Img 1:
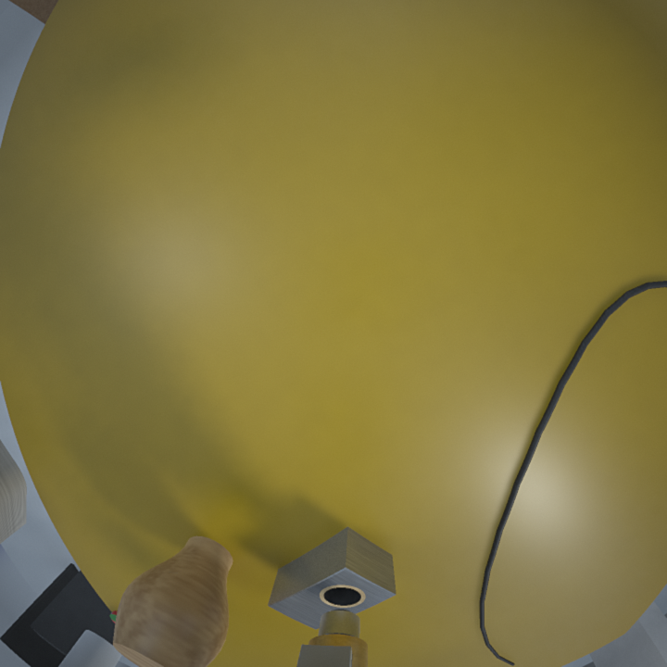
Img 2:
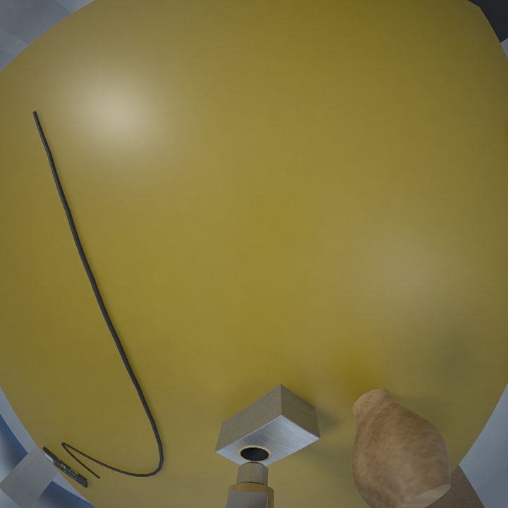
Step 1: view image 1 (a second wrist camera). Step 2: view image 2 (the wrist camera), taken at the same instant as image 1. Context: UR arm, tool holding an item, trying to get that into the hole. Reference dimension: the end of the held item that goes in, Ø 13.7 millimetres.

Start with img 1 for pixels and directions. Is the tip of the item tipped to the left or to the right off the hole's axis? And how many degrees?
0 degrees

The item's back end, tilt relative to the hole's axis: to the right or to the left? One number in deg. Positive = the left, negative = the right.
0

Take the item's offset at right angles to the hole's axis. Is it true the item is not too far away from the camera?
No

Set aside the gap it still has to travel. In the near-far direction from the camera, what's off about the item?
It's too far from the camera.

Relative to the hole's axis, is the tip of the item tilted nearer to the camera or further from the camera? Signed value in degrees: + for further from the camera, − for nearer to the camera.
3
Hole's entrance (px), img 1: (342, 596)
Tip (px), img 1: (340, 615)
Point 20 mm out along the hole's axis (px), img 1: (339, 640)
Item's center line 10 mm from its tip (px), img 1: (338, 637)
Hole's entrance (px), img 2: (254, 454)
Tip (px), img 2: (253, 466)
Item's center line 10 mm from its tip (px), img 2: (252, 483)
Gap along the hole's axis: 8.1 mm
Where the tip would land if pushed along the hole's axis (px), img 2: (254, 453)
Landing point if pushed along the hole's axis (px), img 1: (341, 598)
